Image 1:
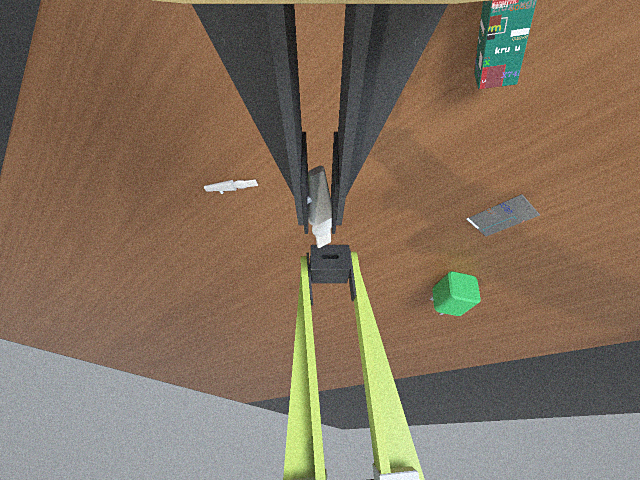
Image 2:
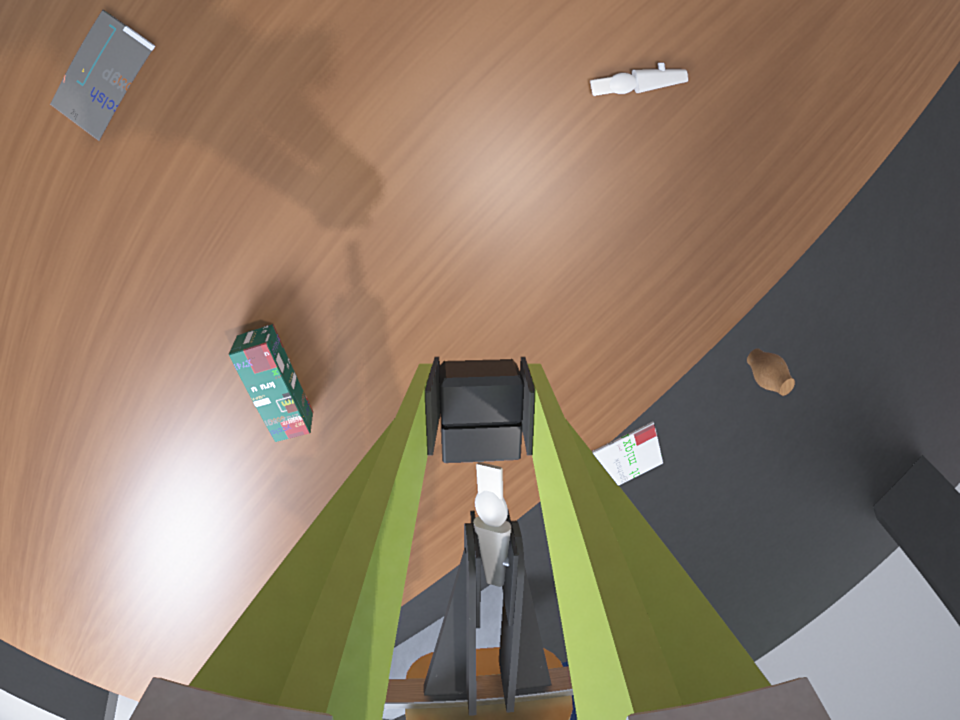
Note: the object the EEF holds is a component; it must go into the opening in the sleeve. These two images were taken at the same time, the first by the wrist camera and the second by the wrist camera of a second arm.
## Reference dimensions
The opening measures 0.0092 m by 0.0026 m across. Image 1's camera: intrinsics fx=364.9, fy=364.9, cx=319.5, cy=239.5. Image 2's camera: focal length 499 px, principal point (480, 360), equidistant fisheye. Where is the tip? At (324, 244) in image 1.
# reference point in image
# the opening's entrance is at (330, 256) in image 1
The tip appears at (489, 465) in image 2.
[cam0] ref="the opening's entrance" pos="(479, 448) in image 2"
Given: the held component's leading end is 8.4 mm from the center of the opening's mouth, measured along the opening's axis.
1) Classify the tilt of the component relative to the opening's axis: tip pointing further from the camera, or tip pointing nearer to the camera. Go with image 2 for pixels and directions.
Nearer
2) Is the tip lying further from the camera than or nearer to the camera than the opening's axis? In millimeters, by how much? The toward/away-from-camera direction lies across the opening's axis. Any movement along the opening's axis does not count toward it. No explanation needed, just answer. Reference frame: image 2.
Further, 3.7 mm
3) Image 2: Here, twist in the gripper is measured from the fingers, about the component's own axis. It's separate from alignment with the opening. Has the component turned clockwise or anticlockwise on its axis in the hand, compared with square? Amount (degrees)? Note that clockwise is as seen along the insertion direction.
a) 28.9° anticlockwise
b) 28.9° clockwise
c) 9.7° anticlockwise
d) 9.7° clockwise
a
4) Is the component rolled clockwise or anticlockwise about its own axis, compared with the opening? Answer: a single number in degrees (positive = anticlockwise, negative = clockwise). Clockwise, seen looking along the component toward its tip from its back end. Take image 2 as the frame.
+29.0
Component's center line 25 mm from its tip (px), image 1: (321, 216)
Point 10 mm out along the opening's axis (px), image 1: (330, 248)
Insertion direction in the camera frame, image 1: [0.00, 0.43, 0.90]
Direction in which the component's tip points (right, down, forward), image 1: [0.06, 0.51, 0.86]
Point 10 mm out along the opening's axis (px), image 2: (479, 477)
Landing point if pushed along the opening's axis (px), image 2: (489, 441)
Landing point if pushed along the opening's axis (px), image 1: (324, 250)
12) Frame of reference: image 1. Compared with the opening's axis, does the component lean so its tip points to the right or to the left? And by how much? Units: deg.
Right, 3.9°
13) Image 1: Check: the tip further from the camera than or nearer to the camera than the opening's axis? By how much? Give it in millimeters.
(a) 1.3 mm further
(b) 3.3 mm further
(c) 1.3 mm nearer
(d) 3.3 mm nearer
b
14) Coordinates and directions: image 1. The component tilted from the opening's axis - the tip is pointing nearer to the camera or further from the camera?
Nearer
